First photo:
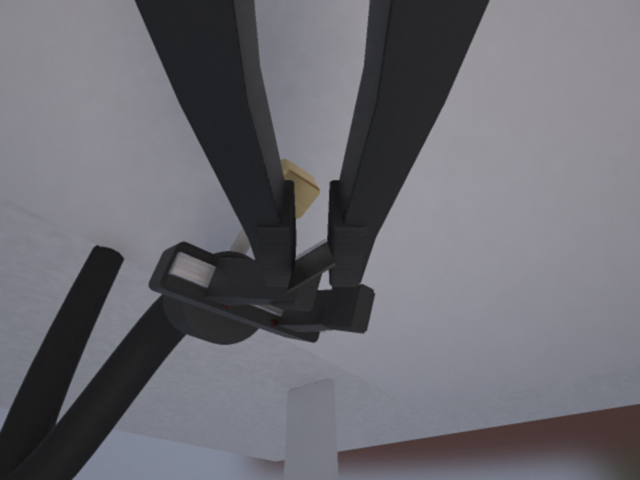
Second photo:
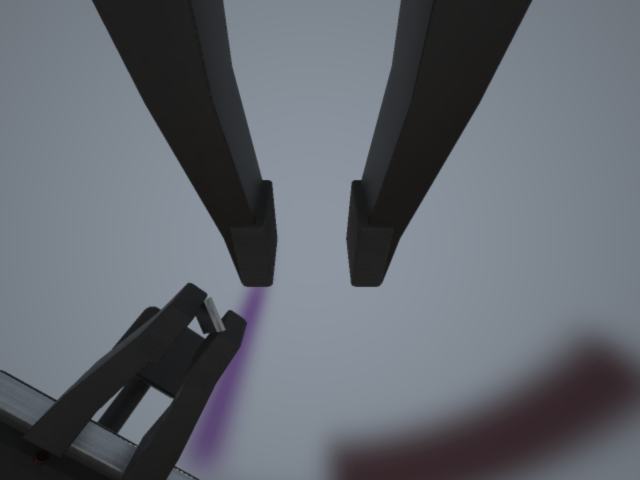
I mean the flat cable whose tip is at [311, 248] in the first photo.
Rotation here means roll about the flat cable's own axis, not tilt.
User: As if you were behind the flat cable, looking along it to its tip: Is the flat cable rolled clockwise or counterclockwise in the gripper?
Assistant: counterclockwise

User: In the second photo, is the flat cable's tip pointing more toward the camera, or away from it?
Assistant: toward
